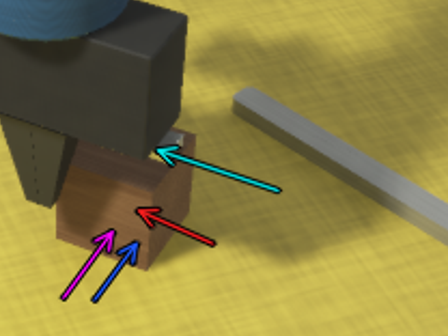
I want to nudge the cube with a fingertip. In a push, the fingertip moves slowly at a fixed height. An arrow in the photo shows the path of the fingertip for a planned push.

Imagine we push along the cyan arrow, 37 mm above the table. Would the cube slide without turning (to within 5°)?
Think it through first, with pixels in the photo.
The push goes from (278, 190) to (158, 150).
In the photo, it goes mostly left.
The center of mass is at (125, 187). Projected to the push's height, it's at (126, 166).
The push's line passes above the center of mass.
Pushing left, above the center of mass, turns it counterclockwise.
Answer: No.
